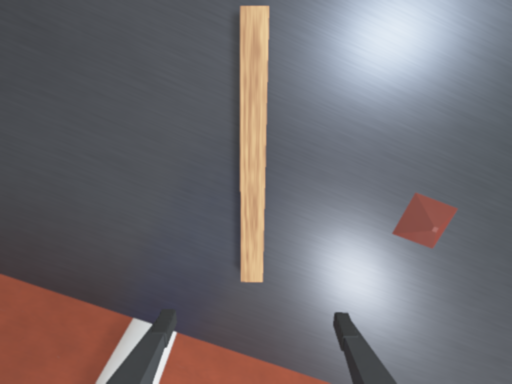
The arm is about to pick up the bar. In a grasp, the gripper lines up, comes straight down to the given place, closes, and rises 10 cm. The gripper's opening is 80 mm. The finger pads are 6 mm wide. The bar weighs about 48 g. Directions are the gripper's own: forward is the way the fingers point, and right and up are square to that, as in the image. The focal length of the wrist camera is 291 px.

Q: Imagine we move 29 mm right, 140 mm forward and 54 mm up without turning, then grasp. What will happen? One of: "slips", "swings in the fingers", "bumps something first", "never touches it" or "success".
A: bumps something first

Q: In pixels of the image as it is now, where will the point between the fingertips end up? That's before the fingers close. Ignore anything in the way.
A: (289, 160)

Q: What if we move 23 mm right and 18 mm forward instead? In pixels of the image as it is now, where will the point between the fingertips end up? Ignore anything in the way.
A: (296, 295)

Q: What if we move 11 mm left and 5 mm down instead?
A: (232, 324)

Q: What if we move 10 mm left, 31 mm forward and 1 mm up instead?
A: (238, 280)

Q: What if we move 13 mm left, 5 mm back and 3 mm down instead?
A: (227, 329)
